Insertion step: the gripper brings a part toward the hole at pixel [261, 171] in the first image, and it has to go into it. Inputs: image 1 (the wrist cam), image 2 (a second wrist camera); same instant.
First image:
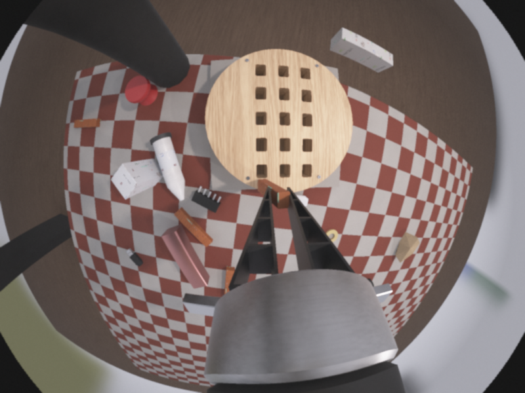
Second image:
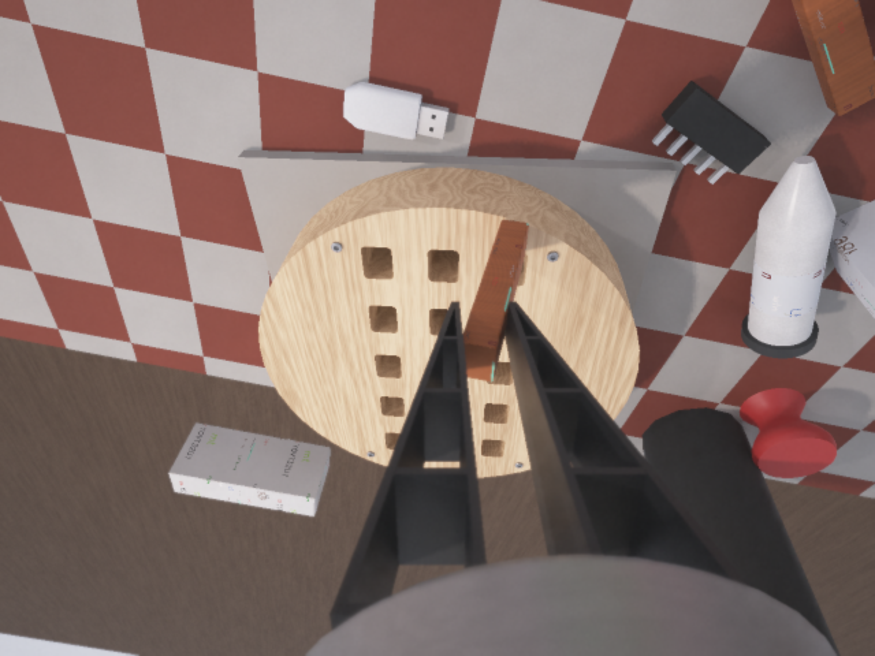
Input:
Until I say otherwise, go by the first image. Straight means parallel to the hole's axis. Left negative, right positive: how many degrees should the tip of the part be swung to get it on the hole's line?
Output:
9°

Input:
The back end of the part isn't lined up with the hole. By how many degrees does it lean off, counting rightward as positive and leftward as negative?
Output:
+9°

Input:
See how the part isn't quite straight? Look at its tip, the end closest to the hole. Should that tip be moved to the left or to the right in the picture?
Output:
Right

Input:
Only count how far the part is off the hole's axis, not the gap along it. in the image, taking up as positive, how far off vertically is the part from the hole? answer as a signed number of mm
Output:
-16.6 mm
